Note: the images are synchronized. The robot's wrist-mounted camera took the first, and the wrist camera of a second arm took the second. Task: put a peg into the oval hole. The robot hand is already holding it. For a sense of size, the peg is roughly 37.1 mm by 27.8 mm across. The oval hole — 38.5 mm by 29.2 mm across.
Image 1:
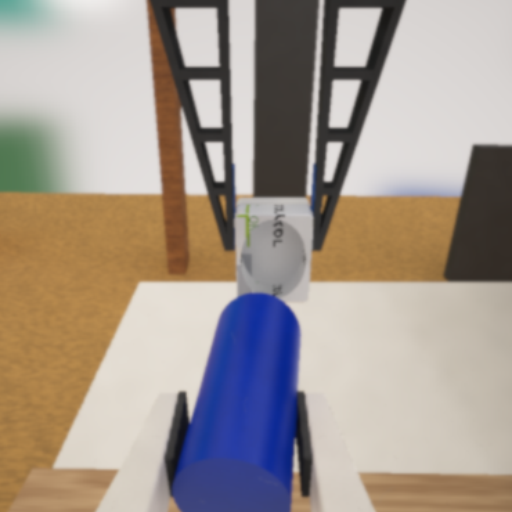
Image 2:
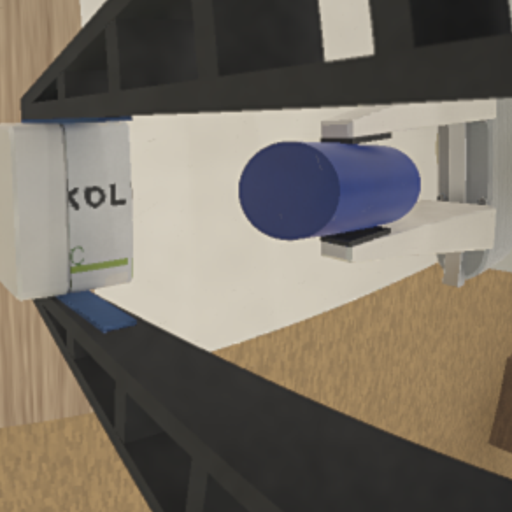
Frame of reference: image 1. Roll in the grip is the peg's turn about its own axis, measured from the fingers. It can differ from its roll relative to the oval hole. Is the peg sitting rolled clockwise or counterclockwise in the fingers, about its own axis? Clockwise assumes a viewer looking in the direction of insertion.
clockwise
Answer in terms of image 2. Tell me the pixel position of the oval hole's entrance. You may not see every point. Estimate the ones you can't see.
[89, 192]
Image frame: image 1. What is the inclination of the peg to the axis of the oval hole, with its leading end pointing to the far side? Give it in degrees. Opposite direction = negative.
-9
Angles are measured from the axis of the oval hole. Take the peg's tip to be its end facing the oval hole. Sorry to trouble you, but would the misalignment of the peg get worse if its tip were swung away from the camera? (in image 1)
No
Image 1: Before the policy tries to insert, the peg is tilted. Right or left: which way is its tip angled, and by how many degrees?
Right, 7 degrees
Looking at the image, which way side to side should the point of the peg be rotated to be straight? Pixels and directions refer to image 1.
Left
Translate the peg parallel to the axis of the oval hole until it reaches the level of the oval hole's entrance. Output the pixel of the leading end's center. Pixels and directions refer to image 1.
[258, 258]
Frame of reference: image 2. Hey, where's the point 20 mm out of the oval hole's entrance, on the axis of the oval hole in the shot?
[163, 183]
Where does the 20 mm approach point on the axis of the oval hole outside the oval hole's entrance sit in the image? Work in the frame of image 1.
[274, 282]
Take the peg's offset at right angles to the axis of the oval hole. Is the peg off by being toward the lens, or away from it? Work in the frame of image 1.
Toward the lens, 1.5 mm.
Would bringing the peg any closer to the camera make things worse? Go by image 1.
Yes
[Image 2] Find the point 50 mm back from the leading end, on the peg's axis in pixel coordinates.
[368, 185]
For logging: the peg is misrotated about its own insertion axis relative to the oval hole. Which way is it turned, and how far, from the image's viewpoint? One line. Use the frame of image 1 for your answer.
clockwise 3 degrees
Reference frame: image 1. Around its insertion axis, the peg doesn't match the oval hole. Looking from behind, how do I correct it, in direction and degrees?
Counter-clockwise by 3°
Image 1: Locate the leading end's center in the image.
[258, 337]
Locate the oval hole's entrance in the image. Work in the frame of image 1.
[273, 261]
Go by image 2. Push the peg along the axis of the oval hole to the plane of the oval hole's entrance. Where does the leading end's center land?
[92, 221]
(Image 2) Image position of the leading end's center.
[285, 190]
